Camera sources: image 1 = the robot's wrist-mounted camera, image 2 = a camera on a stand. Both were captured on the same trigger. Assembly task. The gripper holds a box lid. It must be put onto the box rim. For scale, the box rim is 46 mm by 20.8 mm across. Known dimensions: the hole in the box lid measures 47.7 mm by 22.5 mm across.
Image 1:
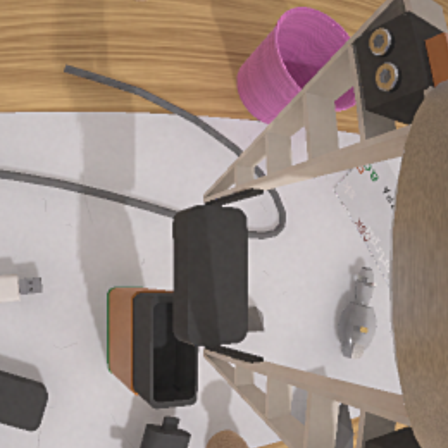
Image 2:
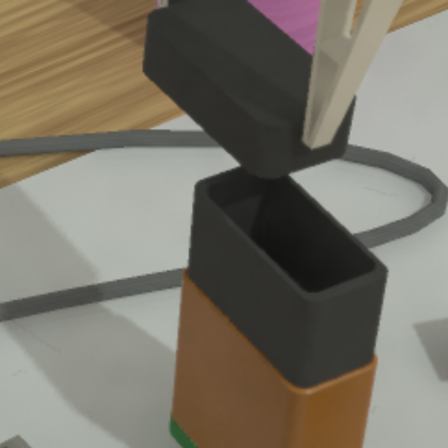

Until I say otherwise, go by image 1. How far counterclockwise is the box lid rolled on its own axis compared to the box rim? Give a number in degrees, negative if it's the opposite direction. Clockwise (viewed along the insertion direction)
0

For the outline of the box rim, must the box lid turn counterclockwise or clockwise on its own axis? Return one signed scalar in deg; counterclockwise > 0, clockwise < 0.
0

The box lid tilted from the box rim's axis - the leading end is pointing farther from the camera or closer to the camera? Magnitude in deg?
3° closer

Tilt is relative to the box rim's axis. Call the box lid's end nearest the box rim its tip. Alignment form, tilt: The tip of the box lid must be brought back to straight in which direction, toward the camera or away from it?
The tip must be brought back 3° away from the camera.

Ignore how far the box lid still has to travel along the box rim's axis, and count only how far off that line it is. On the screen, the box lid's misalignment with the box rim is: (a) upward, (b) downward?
(a) upward

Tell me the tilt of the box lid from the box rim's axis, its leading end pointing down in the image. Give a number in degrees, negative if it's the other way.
+1

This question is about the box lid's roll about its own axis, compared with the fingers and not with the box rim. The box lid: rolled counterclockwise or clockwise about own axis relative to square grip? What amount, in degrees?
0°
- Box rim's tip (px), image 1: [174, 352]
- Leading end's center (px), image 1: [202, 275]
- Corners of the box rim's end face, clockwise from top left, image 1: [150, 295], [199, 295], [197, 404], [149, 409]
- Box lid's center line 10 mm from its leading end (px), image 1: [214, 275]
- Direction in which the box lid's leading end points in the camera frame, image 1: [-0.33, 0.00, 0.94]
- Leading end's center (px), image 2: [242, 108]
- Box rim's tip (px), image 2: [289, 227]
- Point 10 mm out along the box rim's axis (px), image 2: [293, 190]
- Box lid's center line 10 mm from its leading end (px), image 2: [247, 69]
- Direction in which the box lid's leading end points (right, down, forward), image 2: [-0.03, 0.73, 0.69]
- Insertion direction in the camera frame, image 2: [0.01, 0.71, 0.71]
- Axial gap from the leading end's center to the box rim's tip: 8.6 mm
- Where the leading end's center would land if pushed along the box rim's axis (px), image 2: [238, 140]
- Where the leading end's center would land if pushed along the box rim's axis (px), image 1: [193, 275]

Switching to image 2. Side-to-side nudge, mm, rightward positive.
12.8 mm

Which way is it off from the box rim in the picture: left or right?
Left
